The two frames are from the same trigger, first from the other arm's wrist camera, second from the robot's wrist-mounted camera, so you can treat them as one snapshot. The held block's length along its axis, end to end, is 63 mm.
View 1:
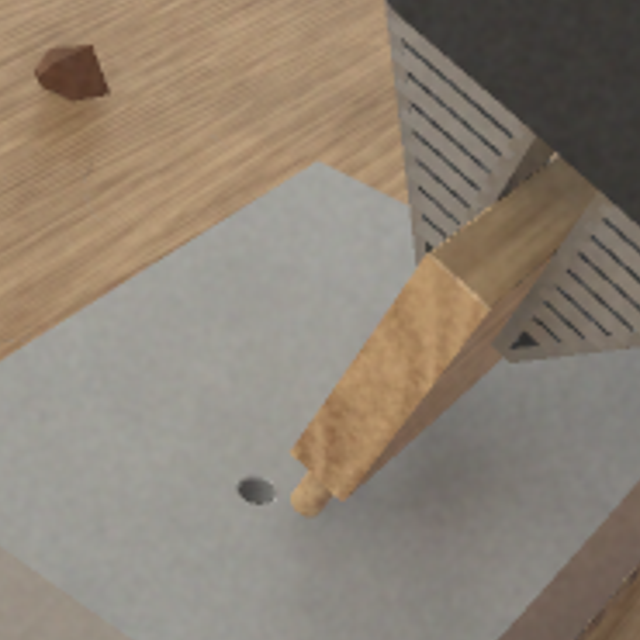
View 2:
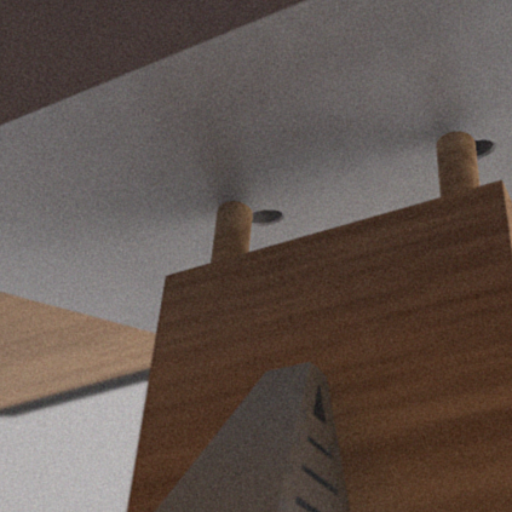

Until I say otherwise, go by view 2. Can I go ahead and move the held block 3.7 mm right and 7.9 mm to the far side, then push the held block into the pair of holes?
Not yet. Tilt the held block's tail end 8° right and 17° to the far side, pivoting on its leading end. Then make that move, and push it straight in.
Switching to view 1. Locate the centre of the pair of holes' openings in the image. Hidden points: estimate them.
(323, 435)
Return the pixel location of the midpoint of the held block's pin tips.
(367, 450)
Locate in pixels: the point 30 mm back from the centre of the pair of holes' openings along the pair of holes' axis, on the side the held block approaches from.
(347, 300)
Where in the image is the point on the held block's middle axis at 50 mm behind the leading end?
(504, 266)
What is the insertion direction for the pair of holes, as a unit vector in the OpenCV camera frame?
[-0.08, 0.79, 0.61]
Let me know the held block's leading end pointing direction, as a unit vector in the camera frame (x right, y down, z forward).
[-0.34, 0.62, 0.71]
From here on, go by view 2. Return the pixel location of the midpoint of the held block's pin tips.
(339, 177)
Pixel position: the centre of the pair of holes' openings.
(364, 186)
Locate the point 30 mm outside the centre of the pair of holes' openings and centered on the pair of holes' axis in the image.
(396, 361)
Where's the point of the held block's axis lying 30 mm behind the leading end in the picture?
(337, 345)
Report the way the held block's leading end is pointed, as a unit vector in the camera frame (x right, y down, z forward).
[-0.01, -0.82, 0.58]
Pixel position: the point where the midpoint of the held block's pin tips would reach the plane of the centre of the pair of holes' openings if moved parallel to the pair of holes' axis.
(338, 169)
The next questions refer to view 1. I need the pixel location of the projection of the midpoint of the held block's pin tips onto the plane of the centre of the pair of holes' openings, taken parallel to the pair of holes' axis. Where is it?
(366, 456)
